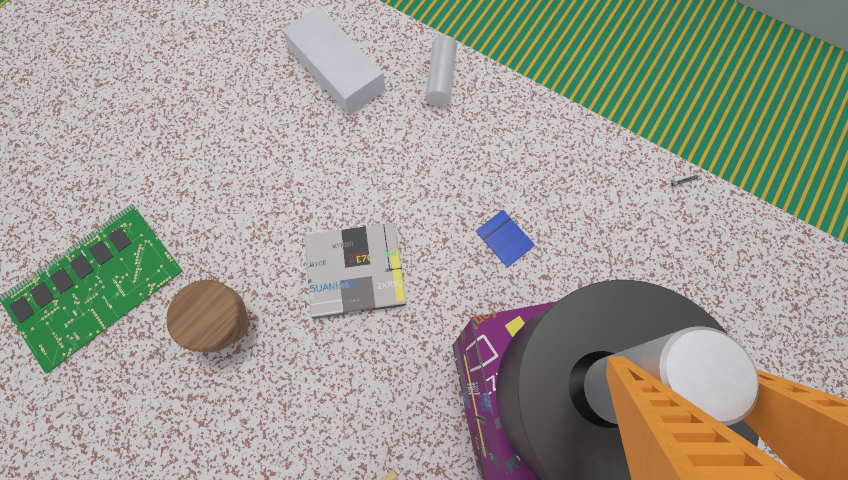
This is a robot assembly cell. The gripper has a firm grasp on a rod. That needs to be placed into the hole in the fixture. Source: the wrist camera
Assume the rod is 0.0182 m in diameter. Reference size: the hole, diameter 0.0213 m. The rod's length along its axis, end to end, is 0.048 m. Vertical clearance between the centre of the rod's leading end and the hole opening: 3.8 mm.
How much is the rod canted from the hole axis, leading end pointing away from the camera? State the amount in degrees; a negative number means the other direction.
+1

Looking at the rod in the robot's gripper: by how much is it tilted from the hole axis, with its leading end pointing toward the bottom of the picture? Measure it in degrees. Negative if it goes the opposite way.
+3

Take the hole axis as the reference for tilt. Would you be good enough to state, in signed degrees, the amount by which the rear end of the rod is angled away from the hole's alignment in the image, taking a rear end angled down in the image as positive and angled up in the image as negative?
-3°

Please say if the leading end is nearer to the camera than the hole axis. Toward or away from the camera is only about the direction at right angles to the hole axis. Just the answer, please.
no

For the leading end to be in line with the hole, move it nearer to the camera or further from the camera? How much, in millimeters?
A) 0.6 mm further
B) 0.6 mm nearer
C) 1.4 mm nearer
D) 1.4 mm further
C
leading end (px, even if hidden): [615, 389]
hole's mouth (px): [605, 388]
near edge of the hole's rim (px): [568, 389]
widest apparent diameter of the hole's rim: 80 px
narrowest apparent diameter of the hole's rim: 71 px
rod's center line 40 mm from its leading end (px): [688, 377]
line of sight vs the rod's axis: 21°
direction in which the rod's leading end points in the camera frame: [0.02, 0.34, 0.94]
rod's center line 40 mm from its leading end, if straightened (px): [693, 388]
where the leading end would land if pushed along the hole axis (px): [610, 389]
